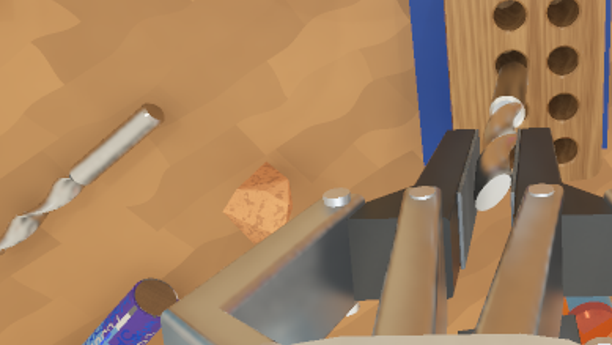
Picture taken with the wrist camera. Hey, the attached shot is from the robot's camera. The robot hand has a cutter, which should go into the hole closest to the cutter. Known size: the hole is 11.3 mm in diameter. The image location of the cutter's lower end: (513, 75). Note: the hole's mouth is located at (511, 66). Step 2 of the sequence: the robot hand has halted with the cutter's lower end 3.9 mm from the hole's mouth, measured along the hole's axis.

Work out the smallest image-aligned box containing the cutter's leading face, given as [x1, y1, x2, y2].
[501, 63, 525, 86]
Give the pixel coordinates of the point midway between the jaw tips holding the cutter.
(499, 159)
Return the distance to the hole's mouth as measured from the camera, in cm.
24.2 cm
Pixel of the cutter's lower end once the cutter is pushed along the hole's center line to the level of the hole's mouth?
(512, 70)
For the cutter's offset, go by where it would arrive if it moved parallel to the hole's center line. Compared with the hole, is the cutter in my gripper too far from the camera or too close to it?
It's too far from the camera.
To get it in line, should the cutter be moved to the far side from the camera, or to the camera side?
To the camera side, 1.7 mm.
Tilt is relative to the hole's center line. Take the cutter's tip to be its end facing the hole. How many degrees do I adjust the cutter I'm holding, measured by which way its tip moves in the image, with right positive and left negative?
-7°
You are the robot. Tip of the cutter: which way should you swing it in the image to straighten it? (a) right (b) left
b
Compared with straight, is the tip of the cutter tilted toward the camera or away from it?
The tip is tilted 13° away from the camera.
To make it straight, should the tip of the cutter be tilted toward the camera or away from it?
The tip should be tilted 13° toward the camera.
